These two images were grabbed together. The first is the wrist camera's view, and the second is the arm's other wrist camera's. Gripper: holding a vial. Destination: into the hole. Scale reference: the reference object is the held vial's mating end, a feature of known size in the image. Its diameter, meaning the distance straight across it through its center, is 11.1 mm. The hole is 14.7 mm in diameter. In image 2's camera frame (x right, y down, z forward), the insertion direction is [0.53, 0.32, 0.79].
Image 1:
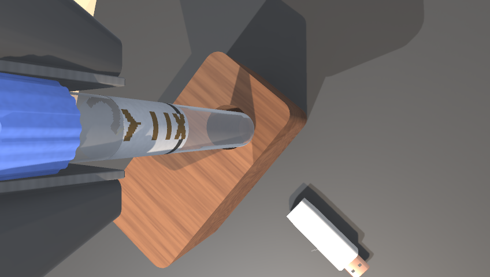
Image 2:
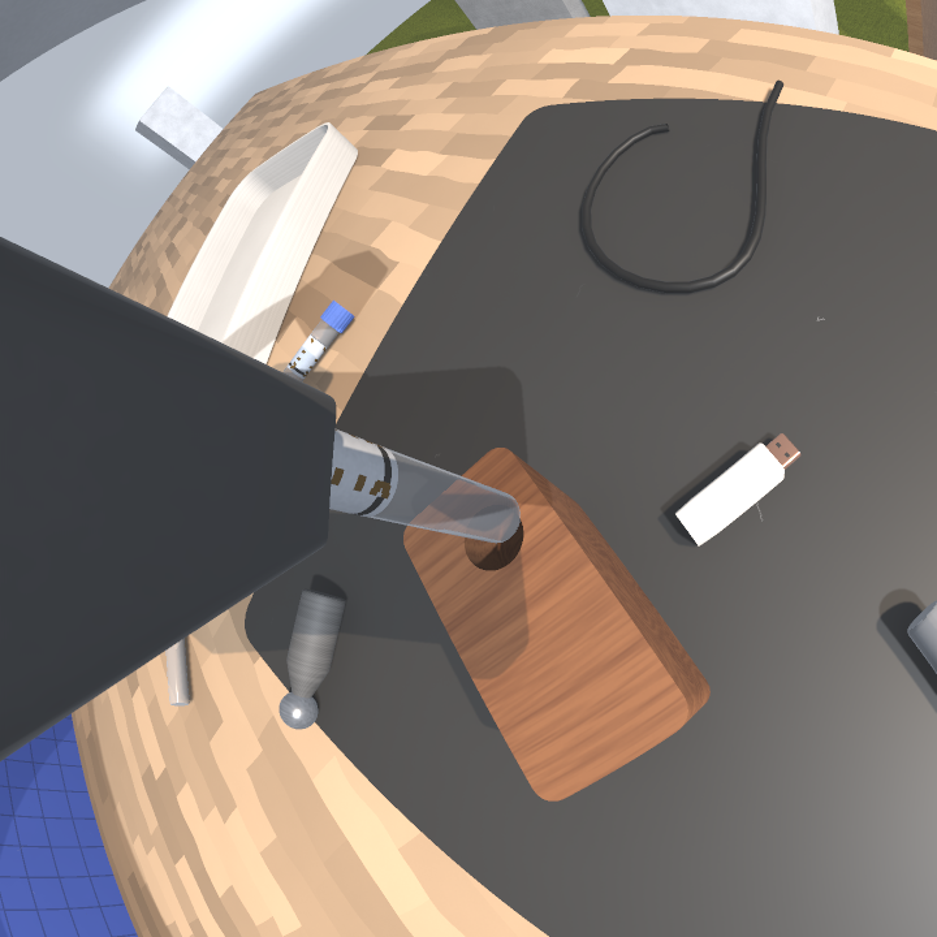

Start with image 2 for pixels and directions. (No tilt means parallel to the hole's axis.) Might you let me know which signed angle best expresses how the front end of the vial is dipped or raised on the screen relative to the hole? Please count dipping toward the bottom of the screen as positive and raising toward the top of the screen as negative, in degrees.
-6°
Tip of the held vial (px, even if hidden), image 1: (239, 129)
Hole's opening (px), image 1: (227, 127)
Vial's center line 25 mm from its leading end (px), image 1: (200, 129)
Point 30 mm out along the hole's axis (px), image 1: (186, 125)
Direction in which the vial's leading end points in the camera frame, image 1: [0.39, -0.02, 0.92]
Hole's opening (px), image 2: (493, 537)
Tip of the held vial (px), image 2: (499, 518)
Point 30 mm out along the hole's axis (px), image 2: (406, 498)
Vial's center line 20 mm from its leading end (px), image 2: (445, 502)
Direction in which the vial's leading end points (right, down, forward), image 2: [0.55, 0.21, 0.81]
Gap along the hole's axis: 0.001 m
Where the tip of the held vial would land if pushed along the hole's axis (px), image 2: (501, 518)
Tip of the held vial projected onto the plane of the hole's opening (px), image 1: (240, 129)
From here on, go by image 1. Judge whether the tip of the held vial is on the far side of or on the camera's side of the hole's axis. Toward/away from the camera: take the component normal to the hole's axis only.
Camera's side
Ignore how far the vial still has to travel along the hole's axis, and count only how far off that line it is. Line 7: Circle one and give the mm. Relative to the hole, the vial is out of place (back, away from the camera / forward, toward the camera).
Forward, toward the camera, 4 mm
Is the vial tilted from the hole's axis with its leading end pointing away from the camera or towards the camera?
Towards
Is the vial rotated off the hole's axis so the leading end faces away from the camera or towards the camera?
Towards
